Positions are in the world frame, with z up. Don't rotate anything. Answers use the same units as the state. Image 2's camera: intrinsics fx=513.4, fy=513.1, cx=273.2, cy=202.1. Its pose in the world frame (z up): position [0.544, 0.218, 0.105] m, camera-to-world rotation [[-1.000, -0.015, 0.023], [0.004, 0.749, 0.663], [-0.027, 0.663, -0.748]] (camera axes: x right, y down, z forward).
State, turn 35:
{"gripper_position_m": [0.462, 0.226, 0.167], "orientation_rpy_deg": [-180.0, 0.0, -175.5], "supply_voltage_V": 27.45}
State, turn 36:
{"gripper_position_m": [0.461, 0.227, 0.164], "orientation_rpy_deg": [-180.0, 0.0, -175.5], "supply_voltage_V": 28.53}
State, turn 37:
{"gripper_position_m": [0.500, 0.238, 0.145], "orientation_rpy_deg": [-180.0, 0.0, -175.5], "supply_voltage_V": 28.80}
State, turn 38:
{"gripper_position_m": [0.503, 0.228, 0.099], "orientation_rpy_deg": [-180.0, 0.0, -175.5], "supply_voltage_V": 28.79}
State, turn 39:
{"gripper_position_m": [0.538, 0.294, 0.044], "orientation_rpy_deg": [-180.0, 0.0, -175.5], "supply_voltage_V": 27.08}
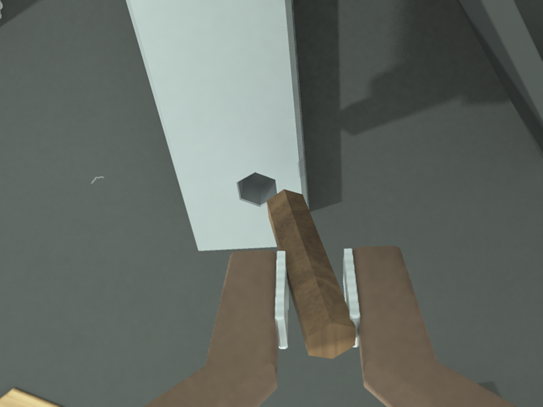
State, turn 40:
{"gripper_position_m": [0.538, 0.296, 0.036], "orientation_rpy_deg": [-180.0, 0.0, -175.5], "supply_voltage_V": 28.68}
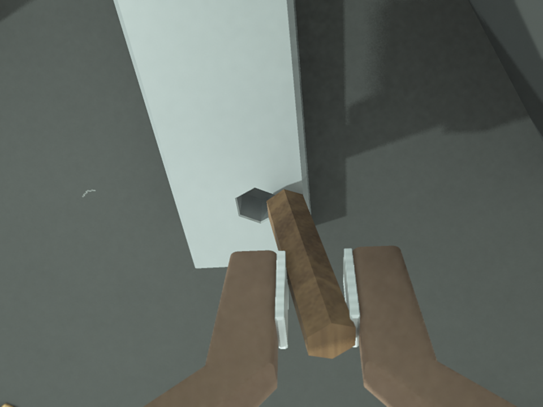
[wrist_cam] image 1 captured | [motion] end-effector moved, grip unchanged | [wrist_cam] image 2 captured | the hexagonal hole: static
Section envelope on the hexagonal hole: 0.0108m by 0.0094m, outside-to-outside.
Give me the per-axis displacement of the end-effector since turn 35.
[0.076, 0.070, -0.131]
